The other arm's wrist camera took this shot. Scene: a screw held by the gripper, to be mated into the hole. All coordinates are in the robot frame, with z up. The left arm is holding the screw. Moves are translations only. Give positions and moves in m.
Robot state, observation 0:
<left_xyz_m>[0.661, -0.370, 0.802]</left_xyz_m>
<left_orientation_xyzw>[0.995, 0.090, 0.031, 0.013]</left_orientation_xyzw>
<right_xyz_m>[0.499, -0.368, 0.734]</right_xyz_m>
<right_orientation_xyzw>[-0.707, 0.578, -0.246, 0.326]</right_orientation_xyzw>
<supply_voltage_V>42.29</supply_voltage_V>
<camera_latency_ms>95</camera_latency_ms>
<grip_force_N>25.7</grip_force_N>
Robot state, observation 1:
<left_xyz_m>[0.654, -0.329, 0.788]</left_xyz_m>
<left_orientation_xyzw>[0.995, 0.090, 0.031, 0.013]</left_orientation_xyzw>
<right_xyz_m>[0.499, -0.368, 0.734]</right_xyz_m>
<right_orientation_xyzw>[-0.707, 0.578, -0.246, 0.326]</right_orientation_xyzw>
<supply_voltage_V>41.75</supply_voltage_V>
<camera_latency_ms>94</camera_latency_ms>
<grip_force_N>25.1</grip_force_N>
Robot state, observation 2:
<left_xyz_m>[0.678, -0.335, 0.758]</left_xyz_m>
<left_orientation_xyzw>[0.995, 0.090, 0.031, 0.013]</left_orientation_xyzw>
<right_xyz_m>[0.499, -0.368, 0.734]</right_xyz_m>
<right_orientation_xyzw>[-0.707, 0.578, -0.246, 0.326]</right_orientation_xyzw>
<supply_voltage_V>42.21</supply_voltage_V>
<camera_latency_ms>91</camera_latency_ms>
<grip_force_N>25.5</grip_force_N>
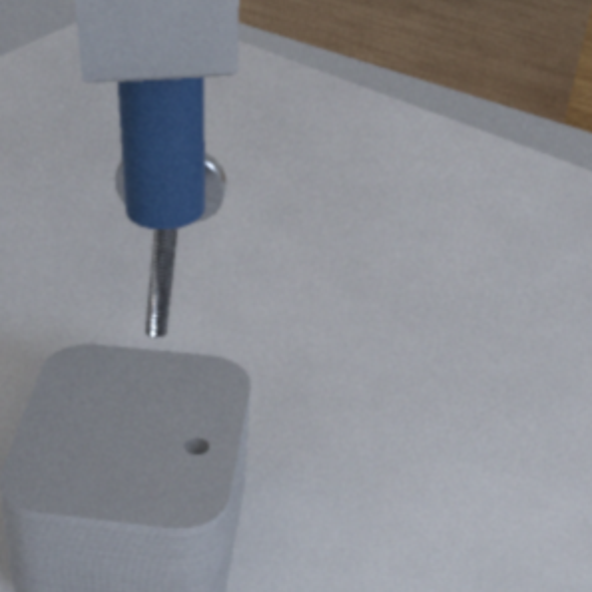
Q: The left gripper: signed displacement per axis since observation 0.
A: [0.017, 0.035, -0.044]

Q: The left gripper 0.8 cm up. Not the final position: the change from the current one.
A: [0.000, 0.000, 0.008]

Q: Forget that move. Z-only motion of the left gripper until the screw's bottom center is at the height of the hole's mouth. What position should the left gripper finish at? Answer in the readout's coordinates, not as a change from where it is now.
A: [0.678, -0.335, 0.725]
